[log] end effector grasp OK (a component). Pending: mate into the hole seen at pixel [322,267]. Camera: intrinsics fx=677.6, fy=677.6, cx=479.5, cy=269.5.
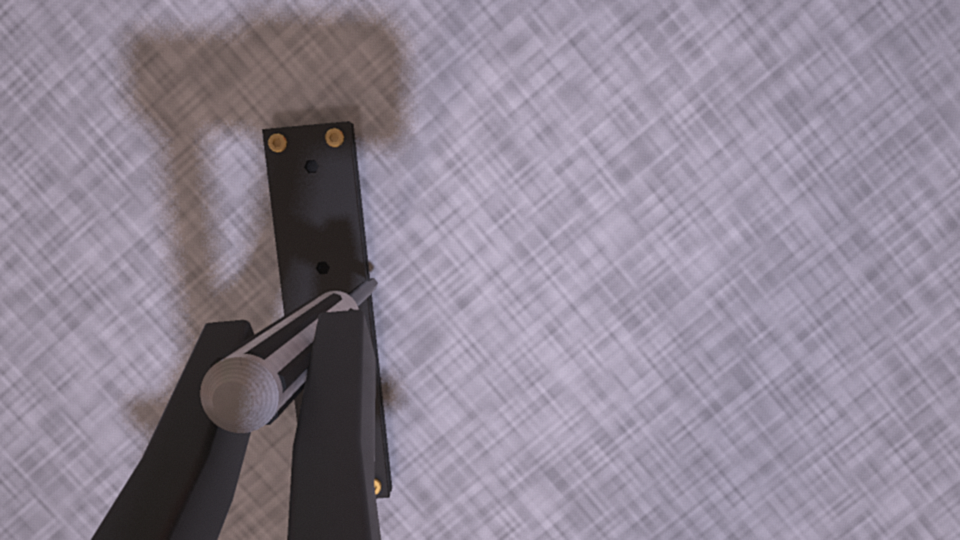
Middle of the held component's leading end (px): (371, 284)
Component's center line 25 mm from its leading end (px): (358, 295)
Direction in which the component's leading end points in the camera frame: [0.00, -0.11, 0.99]
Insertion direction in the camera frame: [0.00, -0.10, 1.00]
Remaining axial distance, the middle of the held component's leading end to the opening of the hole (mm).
Unclear when looking along the axis: about 3 to 29 mm. A side view would settle it.
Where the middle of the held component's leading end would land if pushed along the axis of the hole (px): (379, 278)
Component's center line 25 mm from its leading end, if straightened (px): (358, 294)
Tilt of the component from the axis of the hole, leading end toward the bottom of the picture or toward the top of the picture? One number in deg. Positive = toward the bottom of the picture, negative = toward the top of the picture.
-1
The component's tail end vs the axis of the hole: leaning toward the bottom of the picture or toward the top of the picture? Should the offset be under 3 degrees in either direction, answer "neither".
neither
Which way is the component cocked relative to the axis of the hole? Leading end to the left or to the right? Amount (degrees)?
0 degrees
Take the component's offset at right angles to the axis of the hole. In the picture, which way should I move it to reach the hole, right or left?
left
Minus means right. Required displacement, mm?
20.4 mm
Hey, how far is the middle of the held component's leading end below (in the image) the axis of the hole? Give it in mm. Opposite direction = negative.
3.7
